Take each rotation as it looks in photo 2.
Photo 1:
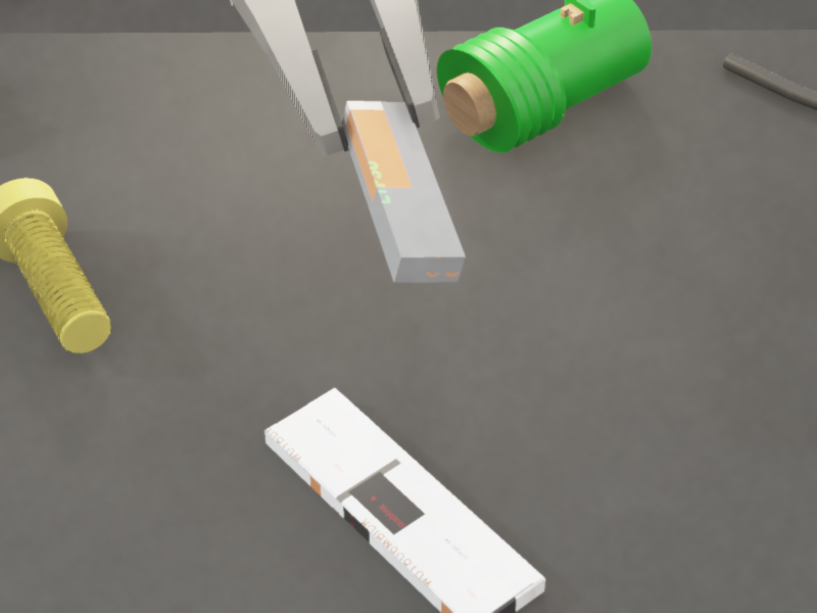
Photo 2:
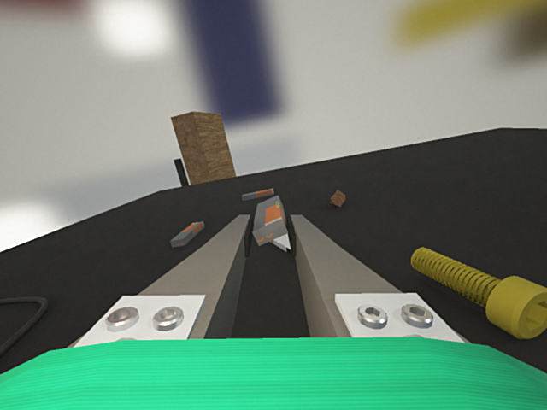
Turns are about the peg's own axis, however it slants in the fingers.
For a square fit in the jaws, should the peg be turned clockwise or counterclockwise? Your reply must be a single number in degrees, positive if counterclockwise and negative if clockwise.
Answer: -25
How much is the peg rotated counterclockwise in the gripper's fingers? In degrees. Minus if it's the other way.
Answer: 25
